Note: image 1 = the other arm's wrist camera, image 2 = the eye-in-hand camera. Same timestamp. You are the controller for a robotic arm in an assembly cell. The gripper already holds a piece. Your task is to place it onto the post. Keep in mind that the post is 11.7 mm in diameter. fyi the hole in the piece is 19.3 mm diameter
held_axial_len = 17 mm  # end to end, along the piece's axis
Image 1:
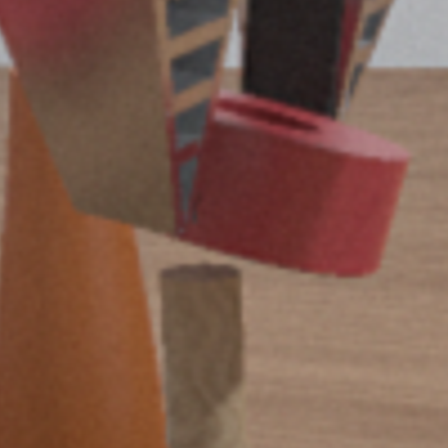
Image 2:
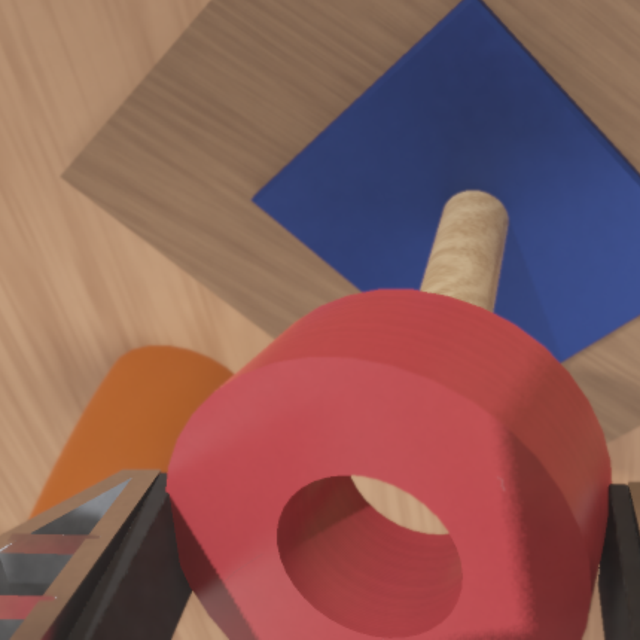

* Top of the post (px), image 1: (199, 272)
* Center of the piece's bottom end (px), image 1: (225, 225)
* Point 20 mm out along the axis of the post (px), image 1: (194, 135)
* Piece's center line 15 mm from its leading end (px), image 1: (253, 124)
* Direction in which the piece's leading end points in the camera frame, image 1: [-0.24, 0.96, 0.10]
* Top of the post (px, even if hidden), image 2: (423, 445)
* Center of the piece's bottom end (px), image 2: (423, 464)
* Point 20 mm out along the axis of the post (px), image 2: (390, 585)
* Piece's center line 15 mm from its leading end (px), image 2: (373, 549)
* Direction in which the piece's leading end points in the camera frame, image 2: [0.23, -0.36, 0.91]
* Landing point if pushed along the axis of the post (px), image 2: (433, 418)
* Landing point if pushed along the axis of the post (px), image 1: (227, 277)

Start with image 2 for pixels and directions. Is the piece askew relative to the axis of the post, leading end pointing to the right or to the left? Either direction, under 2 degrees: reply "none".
Right

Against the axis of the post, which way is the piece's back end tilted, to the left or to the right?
Left

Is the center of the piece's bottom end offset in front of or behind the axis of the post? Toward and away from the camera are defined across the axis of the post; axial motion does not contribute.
In front

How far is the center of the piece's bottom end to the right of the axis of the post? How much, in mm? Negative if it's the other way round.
0.5

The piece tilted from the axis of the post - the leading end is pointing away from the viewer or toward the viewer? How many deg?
Away, 13 degrees

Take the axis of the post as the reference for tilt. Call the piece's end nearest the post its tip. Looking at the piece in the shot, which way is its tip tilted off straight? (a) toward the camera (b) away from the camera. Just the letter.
b
